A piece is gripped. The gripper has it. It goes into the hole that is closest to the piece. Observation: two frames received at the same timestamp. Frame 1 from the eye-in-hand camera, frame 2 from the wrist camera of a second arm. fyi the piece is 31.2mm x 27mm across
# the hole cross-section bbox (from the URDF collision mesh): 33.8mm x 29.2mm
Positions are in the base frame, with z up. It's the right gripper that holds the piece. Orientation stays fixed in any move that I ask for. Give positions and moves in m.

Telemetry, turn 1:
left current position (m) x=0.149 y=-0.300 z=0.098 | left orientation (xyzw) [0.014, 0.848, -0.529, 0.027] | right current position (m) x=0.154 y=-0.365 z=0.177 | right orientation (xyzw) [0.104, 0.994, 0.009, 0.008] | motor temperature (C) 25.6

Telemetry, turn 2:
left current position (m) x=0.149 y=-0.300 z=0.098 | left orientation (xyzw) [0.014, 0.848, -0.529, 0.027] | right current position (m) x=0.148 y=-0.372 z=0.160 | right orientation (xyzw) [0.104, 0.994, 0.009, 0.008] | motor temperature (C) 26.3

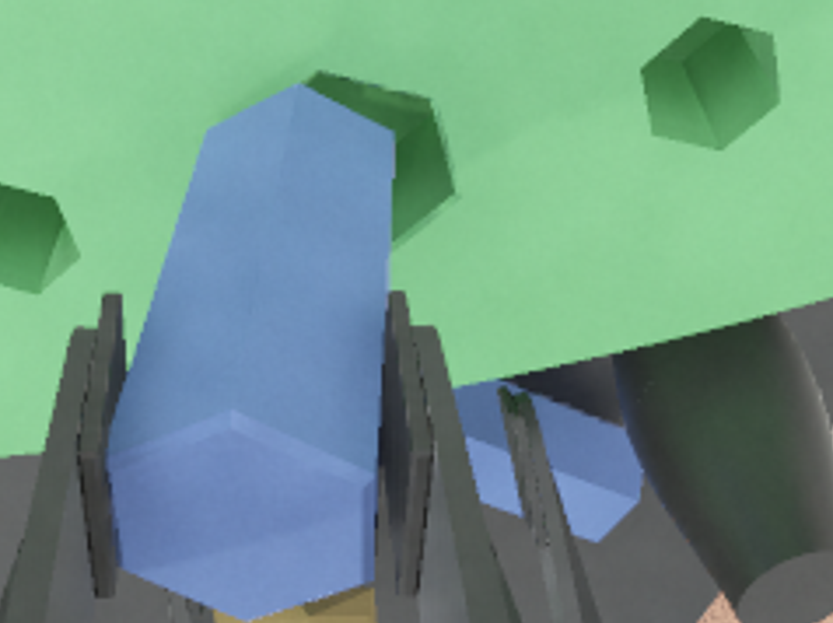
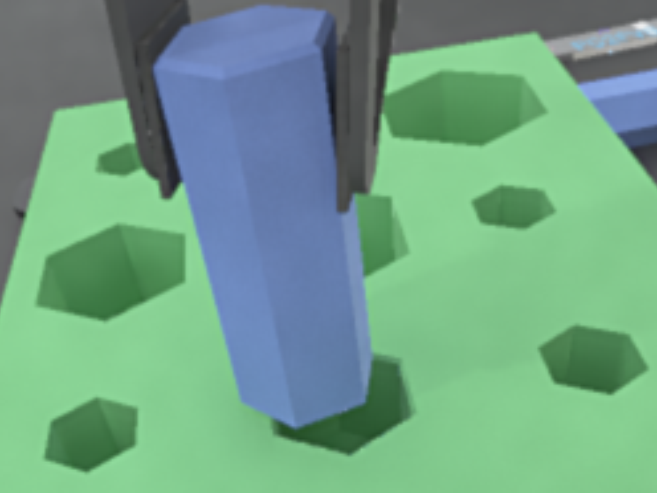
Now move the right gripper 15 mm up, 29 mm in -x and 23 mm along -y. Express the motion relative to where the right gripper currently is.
x=-0.029 y=-0.023 z=0.015
